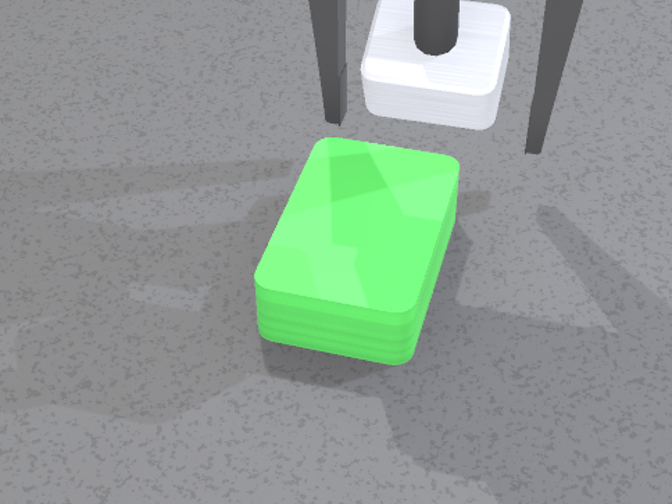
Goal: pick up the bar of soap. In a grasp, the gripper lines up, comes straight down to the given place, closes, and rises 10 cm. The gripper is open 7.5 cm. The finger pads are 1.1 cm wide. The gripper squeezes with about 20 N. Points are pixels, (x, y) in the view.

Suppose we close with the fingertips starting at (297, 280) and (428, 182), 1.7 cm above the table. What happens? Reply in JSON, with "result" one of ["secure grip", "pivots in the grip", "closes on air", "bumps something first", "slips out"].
{"result": "bumps something first"}
